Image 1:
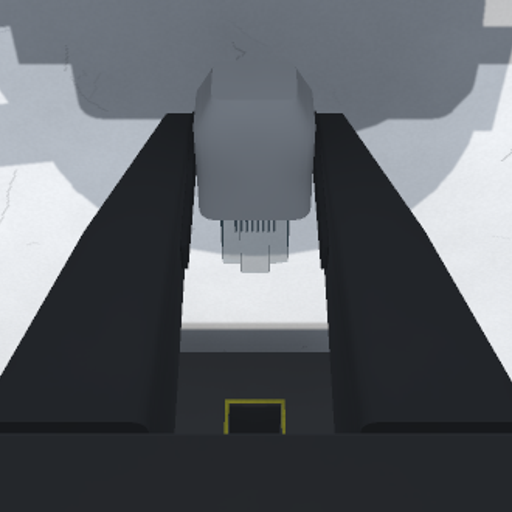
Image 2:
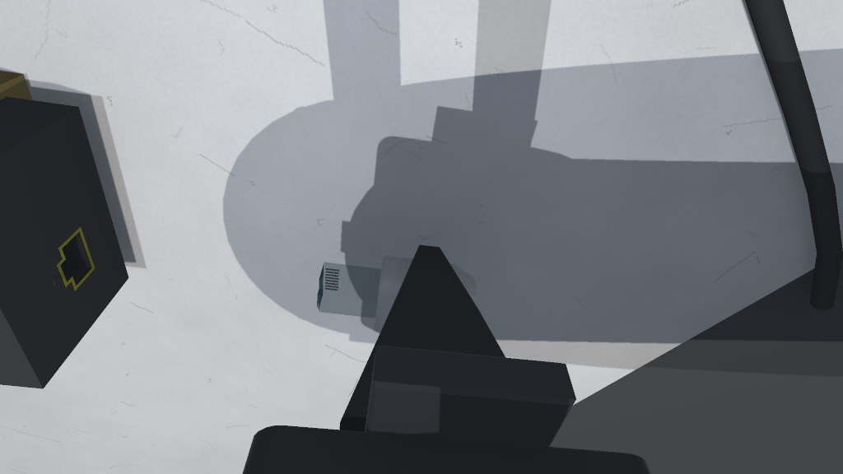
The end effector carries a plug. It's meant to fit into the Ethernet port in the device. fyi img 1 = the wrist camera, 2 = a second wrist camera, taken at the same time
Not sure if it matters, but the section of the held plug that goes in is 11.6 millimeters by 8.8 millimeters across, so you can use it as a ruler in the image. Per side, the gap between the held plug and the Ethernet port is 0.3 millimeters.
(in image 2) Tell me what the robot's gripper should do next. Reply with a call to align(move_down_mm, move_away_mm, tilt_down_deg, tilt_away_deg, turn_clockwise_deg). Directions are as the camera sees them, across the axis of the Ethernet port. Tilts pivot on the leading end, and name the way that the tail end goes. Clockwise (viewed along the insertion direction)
align(0.1, -0.1, 0, 0, 0)
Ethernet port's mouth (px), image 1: [255, 418]
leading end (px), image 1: [255, 248]
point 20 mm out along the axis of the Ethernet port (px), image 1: [255, 370]
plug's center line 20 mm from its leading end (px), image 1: [254, 171]
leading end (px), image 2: [321, 287]
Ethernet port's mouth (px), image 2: [77, 258]
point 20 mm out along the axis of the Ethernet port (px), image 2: [159, 268]
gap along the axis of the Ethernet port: 60.8 mm
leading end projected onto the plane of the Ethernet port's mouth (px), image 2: [78, 258]
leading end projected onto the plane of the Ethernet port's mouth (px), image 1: [255, 417]
